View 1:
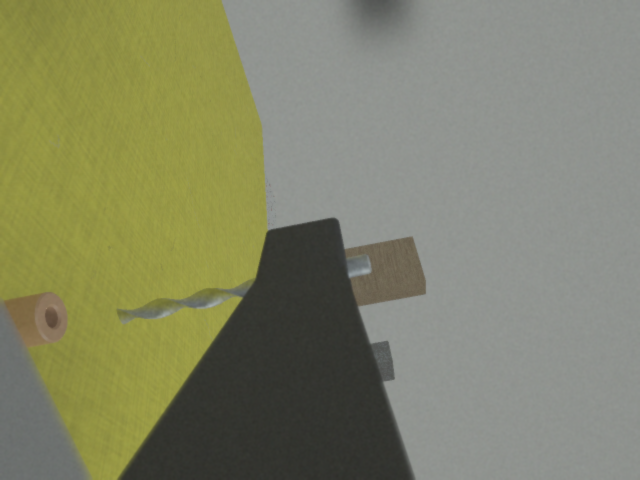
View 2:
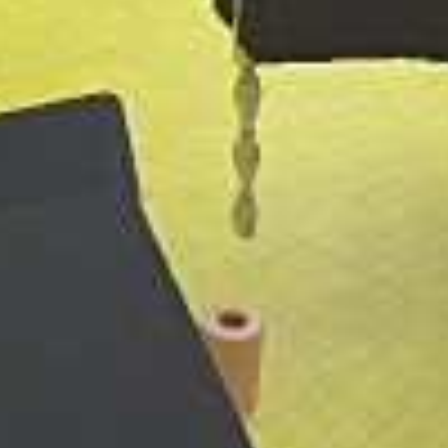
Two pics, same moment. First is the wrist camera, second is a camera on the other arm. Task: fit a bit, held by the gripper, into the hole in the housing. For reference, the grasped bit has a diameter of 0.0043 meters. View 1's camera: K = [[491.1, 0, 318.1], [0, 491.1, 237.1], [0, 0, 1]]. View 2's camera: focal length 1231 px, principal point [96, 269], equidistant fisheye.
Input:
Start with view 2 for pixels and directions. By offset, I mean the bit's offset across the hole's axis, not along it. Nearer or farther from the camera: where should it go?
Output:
nearer

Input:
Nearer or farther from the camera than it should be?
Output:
farther

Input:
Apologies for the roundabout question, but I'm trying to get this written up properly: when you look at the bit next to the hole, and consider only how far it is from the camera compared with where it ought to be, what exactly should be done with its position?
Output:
Move it closer to the camera

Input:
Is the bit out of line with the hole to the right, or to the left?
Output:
right

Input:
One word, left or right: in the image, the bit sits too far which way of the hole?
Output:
right

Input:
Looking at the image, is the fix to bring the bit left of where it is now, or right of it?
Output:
The fix is to bring it left.

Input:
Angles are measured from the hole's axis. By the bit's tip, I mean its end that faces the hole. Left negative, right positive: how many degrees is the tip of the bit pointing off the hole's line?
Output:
3°
